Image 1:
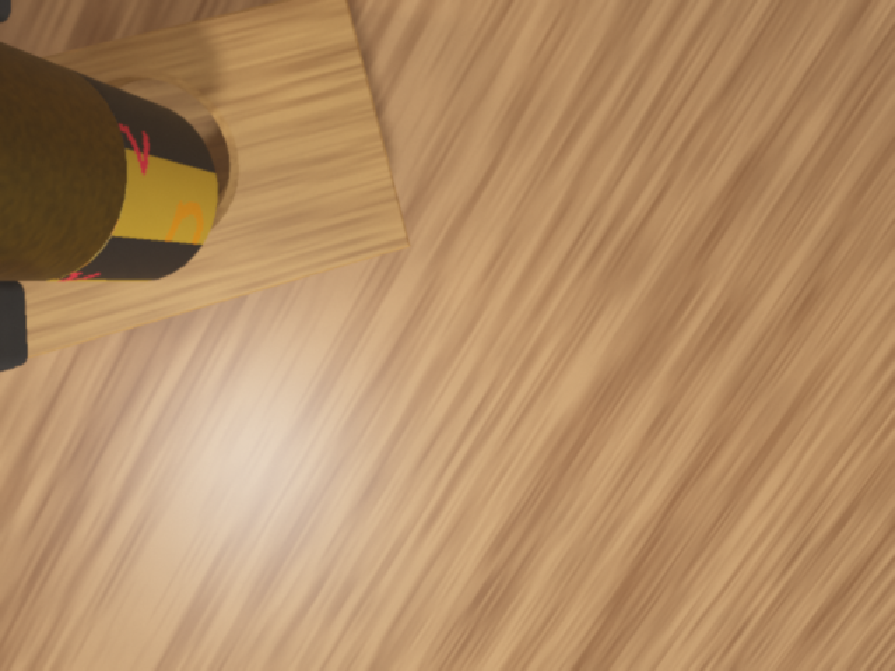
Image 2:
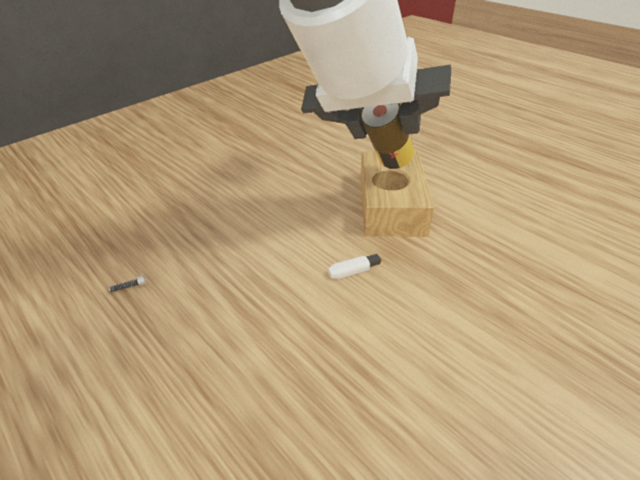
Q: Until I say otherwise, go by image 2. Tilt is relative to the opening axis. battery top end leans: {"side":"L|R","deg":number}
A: {"side":"L","deg":16}
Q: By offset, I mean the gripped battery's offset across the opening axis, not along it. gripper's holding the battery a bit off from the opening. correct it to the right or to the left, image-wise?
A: to the left
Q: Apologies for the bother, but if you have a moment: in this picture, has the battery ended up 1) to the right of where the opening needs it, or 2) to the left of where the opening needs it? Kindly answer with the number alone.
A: 1
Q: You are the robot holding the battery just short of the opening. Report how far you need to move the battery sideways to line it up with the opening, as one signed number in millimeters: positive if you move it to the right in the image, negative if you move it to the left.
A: -3.2 mm
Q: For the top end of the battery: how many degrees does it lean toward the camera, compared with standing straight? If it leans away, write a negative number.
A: +26°
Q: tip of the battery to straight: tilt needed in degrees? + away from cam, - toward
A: -26°
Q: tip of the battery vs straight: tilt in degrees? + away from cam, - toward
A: +26°
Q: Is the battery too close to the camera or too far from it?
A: Too far
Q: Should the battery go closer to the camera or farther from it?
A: Closer
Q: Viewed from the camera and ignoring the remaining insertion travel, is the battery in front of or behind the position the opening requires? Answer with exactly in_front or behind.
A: behind
